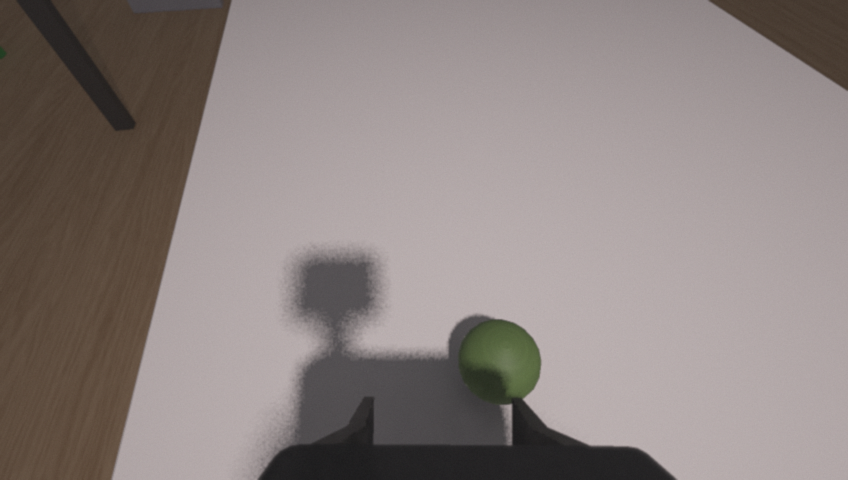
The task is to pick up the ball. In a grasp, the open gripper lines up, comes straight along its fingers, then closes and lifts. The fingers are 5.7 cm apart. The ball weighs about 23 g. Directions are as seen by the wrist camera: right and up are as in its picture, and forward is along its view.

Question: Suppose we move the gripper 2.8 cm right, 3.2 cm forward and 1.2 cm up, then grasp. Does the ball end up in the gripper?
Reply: Yes.

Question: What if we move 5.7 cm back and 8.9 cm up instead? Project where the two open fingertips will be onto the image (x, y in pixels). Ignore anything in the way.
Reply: (345, 185) and (560, 188)

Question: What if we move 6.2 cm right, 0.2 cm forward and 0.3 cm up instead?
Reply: (522, 410) and (657, 411)

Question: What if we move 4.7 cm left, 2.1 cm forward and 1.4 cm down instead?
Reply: (279, 429) and (400, 430)

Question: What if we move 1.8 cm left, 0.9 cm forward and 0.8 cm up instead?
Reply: (334, 392) and (464, 393)

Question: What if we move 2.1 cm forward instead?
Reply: (379, 399) and (500, 400)

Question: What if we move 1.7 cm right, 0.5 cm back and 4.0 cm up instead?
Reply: (414, 328) and (556, 329)
